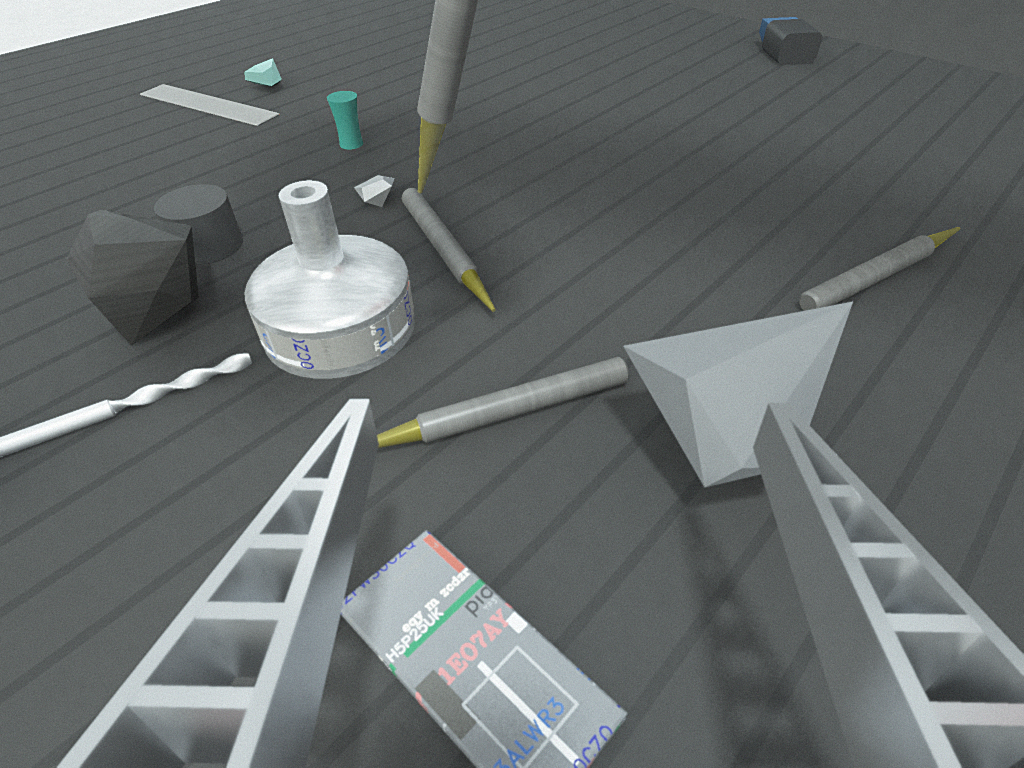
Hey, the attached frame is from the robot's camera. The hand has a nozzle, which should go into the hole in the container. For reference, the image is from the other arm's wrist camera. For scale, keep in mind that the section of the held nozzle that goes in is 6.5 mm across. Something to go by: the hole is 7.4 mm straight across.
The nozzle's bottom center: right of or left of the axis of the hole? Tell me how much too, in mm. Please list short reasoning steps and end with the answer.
Bottom at [420, 191], hole at [303, 192]
Gap along the axis ≈ 7.4 mm
Pushed straight in, it lands at [423, 215]
Its miss has a component of 112.9 px right
Scale that way ≈ 3.49 px/mm
Offset = 112.9 / 3.49 = 32.3 mm
Final answer: 32.3 mm right
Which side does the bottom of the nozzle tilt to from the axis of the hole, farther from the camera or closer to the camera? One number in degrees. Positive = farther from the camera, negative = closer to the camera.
11
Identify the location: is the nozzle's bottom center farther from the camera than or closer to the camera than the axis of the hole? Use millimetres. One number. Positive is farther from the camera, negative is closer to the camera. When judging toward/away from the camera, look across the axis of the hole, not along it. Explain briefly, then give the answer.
Bottom at [420, 191], hole at [303, 192]
Gap along the axis ≈ 7.4 mm
Pushed straight in, it lands at [423, 215]
Its miss has a component of 40.7 px closer to the camera
Scale that way ≈ 1.72 px/mm
Offset = 40.7 / 1.72 = 23.7 mm
Final answer: -23.7
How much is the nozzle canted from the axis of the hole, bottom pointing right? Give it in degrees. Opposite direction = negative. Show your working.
Bottom at [420, 191]
30 mm back along its center line: [439, 88]
If it were straight, that would be at [405, 77]
The difference has a component of 30.1 px right
At about 4.16 px/mm, that's 30.1 / 4.16 = 7.2 mm
Its rear end leans asin(7.2 / 30) = 14° that way, so its bottom points left
Final answer: -14
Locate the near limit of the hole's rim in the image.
[303, 198]
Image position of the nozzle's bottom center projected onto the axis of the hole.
[296, 169]
